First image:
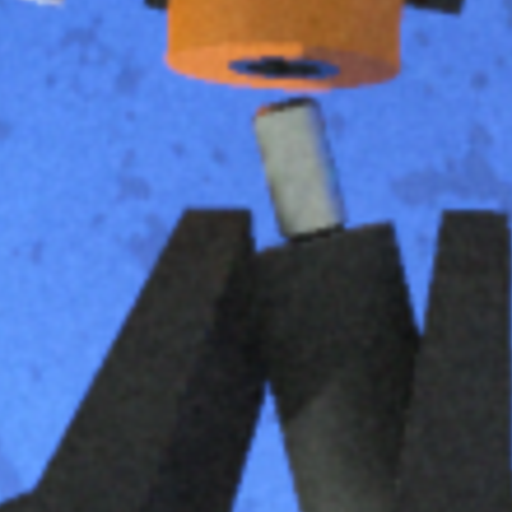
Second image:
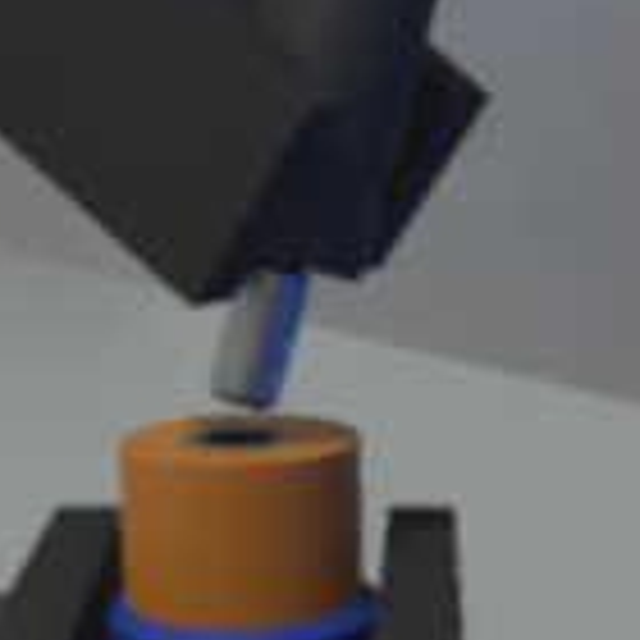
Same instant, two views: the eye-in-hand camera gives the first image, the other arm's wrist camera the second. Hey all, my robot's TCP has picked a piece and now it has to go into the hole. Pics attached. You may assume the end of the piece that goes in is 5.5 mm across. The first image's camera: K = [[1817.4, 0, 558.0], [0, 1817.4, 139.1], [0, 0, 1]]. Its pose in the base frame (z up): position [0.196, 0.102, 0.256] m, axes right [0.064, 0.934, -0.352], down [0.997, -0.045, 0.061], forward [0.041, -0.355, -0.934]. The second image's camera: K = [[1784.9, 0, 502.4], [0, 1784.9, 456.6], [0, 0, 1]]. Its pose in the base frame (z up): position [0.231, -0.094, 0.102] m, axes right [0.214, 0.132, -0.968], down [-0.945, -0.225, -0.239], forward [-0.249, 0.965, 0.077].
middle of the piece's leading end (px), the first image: x=283, y=100
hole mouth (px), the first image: x=284, y=68
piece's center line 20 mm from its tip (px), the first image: x=342, y=350
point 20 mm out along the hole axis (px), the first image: x=274, y=326
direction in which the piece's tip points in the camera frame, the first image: [-0.23, -0.97, -0.03]
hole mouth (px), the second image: x=240, y=437
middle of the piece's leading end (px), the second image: x=240, y=404
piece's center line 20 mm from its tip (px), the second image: x=312, y=142
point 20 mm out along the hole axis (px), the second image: x=231, y=167
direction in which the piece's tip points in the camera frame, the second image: [-0.28, 0.96, 0.10]
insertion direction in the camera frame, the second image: [0.00, 0.97, 0.23]
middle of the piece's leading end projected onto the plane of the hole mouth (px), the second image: x=242, y=437
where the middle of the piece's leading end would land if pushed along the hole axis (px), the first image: x=284, y=68
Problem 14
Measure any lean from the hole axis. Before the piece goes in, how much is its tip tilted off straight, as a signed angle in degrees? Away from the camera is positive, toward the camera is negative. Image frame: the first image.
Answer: -9°
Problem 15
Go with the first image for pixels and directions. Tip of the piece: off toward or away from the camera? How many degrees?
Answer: Toward, 9°
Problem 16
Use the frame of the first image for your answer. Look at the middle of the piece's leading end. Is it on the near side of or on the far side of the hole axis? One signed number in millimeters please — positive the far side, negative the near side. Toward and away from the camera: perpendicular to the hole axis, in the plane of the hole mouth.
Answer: 0.1
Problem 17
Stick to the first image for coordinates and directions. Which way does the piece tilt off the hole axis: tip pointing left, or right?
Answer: left
